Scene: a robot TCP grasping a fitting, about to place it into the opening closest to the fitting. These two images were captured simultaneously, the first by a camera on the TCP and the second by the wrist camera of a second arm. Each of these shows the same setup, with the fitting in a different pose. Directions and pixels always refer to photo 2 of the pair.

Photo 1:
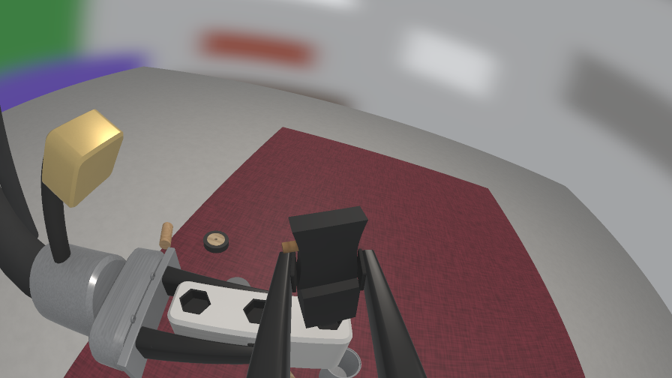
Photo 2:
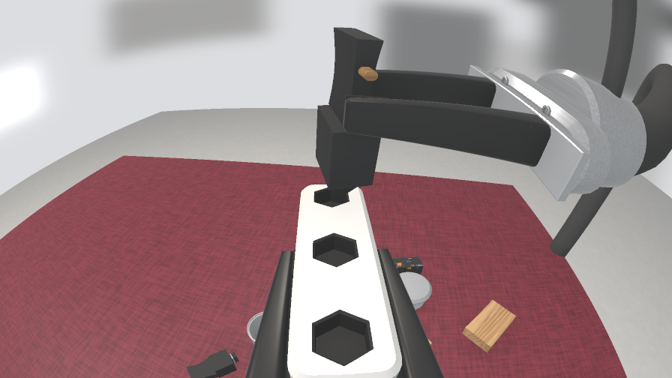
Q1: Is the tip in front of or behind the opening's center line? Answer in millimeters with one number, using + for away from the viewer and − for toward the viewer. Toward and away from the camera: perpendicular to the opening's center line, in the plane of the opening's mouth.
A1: -2
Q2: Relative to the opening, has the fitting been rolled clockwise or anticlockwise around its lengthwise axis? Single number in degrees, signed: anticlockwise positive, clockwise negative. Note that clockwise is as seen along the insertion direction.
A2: 13
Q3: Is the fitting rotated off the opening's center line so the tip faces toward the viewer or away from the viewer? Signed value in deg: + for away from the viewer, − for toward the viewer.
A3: 9
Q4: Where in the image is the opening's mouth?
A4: [331, 196]
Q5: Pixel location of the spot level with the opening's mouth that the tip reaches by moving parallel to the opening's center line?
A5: [340, 198]

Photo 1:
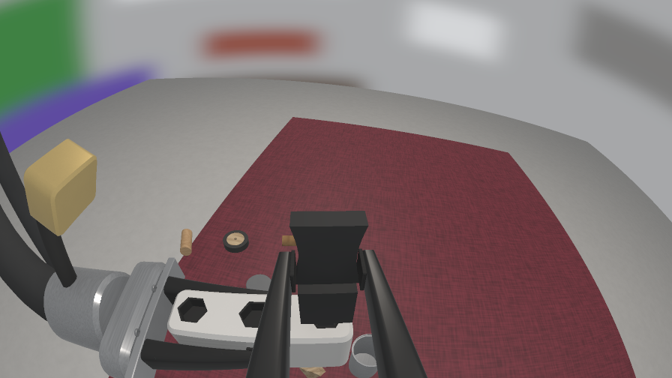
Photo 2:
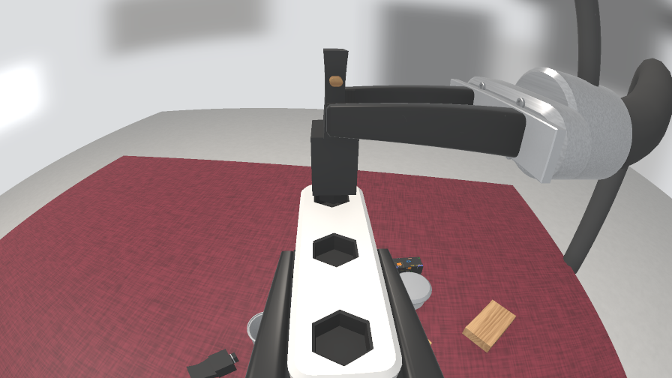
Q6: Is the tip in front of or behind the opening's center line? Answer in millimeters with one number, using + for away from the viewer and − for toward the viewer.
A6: 0
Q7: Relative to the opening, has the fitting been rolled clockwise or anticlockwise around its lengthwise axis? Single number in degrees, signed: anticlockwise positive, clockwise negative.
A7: 0
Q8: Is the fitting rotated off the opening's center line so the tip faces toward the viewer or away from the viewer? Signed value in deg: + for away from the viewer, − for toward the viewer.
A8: 0
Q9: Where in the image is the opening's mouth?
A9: [331, 196]
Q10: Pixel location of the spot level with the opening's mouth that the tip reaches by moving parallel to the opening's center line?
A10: [332, 196]

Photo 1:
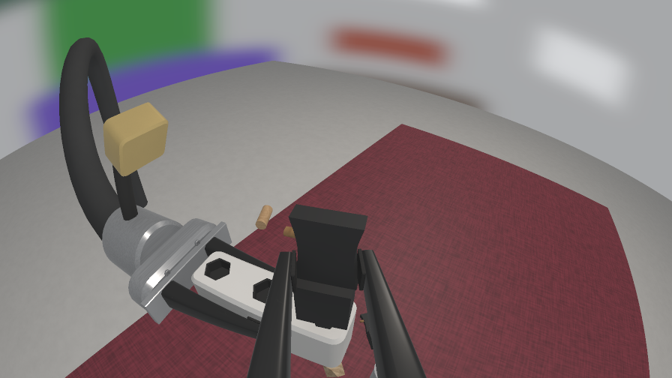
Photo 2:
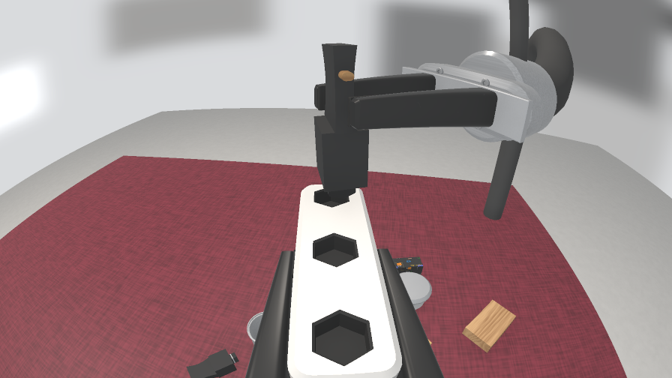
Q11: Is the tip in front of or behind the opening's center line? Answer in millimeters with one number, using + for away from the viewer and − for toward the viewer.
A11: 1
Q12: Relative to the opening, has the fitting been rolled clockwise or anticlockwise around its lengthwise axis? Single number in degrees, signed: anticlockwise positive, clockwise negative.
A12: 8
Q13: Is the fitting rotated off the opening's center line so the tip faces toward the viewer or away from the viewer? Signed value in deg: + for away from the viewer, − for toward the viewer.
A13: 1
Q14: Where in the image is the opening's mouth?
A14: [331, 196]
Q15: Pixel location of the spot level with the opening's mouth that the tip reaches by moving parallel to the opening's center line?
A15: [340, 195]
